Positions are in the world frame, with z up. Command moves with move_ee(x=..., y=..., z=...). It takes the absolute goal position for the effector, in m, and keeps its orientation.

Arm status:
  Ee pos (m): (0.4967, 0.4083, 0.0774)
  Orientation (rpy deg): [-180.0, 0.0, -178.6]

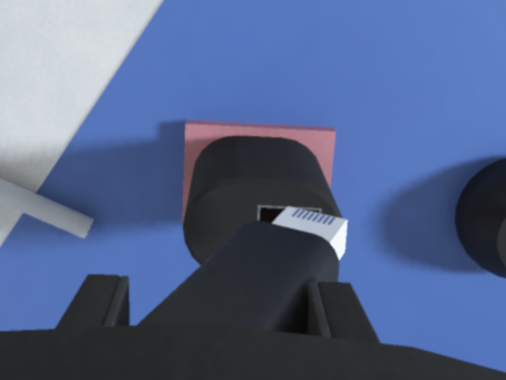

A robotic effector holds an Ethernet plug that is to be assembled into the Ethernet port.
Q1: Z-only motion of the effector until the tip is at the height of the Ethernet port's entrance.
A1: move_ee(x=0.4967, y=0.4083, z=0.0663)
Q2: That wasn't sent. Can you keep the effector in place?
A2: move_ee(x=0.4967, y=0.4083, z=0.0774)
